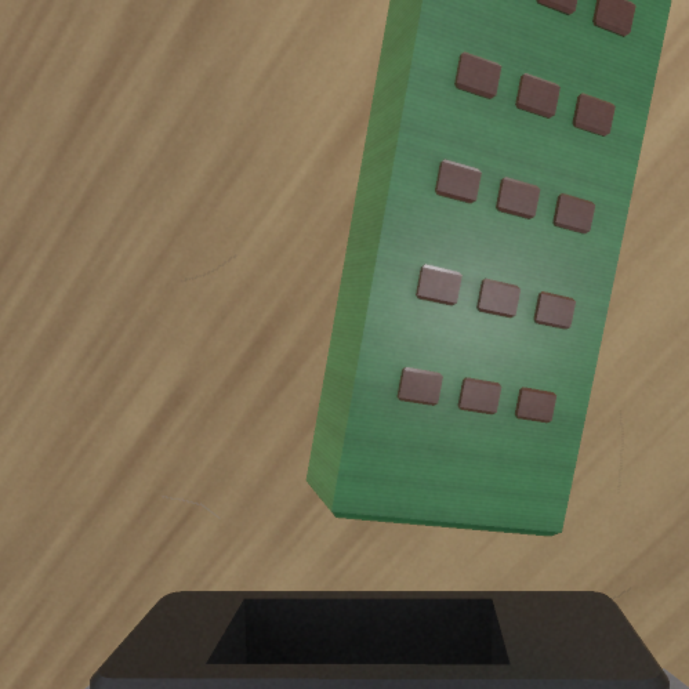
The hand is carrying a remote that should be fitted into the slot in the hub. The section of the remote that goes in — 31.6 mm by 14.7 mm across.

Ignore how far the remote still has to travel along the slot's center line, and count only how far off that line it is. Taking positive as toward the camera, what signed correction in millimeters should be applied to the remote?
+3 mm
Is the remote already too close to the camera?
No
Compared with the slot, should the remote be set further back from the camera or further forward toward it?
Further forward
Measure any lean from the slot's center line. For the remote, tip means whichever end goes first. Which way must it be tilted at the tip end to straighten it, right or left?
right
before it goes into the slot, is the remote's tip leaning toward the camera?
yes
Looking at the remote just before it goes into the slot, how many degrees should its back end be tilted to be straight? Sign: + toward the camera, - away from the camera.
+2°
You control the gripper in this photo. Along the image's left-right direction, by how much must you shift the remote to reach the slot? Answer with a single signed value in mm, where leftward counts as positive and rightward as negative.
+9 mm
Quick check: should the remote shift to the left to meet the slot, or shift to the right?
It should shift to the left.
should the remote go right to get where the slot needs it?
no
